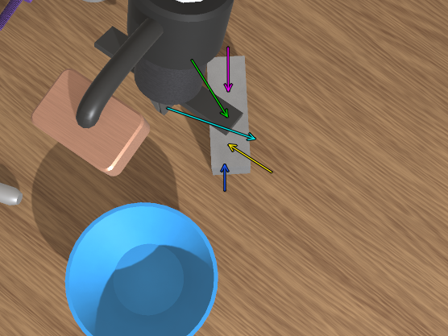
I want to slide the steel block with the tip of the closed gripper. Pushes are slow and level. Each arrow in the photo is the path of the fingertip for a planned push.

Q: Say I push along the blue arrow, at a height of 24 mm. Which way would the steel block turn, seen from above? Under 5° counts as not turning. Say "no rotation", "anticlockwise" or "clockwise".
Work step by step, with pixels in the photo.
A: The push goes from [224, 190] to [224, 164].
In the photo, it goes mostly up.
The center of mass is at [228, 116].
The push's line passes through the center of mass.
Pushing up, through the center of mass, slides it with almost no turn.
Answer: no rotation
